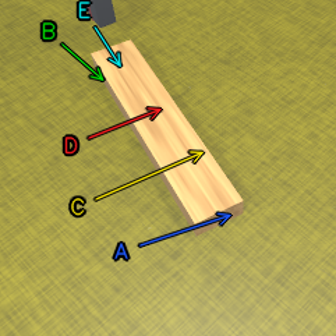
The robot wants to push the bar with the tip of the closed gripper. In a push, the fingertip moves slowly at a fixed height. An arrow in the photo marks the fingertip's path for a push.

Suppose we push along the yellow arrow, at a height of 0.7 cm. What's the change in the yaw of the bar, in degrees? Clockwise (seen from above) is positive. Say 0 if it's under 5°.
-24
